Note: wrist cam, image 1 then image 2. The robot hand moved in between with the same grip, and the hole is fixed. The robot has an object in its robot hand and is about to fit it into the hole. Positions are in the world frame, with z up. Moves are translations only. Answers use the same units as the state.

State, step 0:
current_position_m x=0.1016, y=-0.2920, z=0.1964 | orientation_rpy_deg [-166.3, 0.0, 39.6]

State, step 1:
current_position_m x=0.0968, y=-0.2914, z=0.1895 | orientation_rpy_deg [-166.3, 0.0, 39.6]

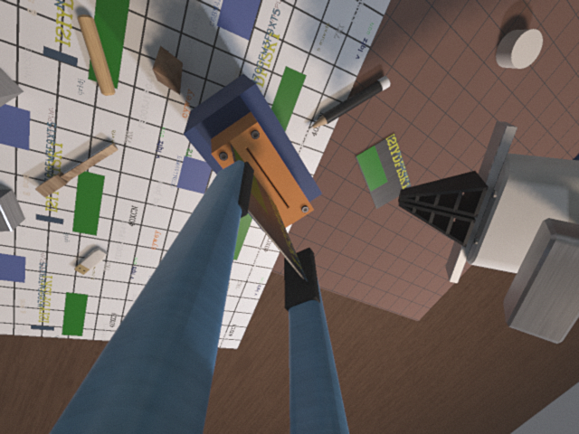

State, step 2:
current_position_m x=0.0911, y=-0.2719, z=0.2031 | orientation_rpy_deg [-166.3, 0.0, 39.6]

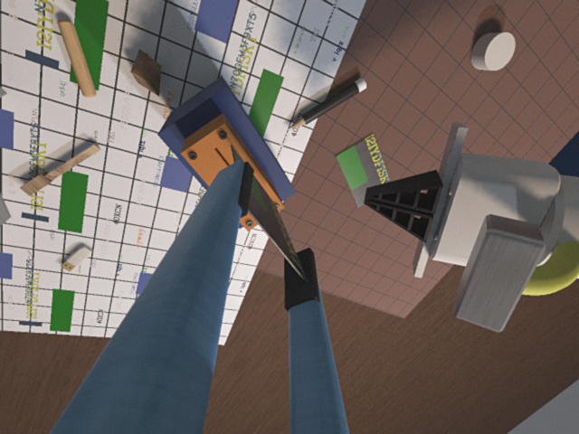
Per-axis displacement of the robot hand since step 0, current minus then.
x=-0.0105, y=0.0201, z=0.0067

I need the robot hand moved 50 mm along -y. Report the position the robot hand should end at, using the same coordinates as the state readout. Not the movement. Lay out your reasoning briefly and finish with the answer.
Now at x=0.0911, y=-0.2719, z=0.2031
Move by x=0.0000, y=-0.0500, z=0.0000
x: 0.0911 + 0.0000 = 0.0911
y: -0.2719 - 0.0500 = -0.3219
z: 0.2031 + 0.0000 = 0.2031
So: x=0.0911, y=-0.3219, z=0.2031

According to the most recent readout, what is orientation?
[-166.3, 0.0, 39.6]
